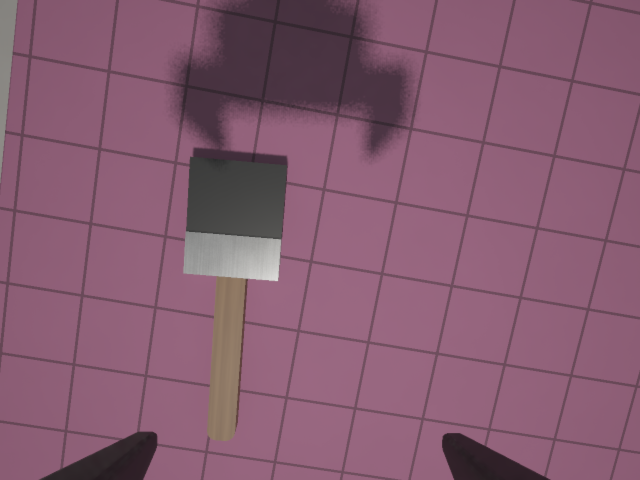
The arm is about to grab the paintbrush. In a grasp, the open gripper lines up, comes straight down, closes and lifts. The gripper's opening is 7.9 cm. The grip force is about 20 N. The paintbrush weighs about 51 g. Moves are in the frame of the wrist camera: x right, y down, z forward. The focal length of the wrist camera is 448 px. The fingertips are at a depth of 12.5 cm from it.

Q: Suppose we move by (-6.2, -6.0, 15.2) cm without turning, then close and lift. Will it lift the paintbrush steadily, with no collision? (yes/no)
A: no

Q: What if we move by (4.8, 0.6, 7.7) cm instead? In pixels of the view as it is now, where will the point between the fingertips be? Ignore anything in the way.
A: (414, 378)

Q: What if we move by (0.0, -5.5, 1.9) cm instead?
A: (303, 242)
